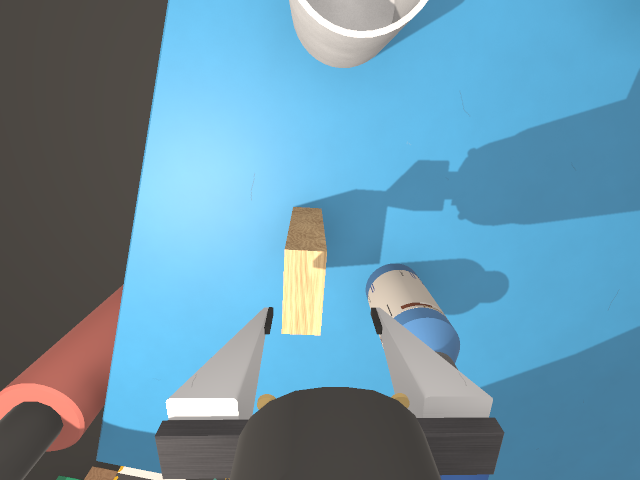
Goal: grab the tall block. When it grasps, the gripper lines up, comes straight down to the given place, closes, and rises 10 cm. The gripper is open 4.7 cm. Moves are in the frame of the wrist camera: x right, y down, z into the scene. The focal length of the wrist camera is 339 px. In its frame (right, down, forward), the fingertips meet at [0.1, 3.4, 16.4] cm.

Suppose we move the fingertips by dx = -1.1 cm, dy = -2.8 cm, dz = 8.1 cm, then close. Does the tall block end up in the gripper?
Yes
